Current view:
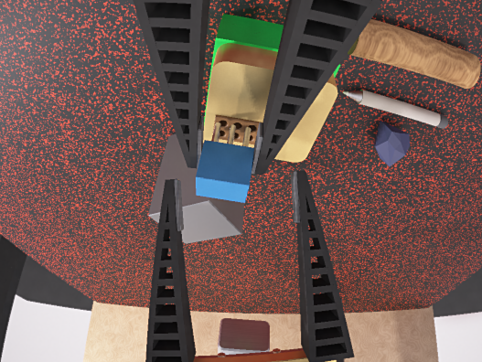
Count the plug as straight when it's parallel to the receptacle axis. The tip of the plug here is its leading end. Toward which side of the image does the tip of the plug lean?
Right
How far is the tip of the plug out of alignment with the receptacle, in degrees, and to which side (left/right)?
3 degrees, right
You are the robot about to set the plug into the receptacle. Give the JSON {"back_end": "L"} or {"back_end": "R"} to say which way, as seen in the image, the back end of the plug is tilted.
{"back_end": "L"}
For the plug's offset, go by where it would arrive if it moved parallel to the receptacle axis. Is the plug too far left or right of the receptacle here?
left
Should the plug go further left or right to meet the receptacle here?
right
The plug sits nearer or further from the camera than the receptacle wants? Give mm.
Nearer, 3.3 mm.
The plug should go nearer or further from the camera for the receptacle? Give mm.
Further, 3.3 mm.
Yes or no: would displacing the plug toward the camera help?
No
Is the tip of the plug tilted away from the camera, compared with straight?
No
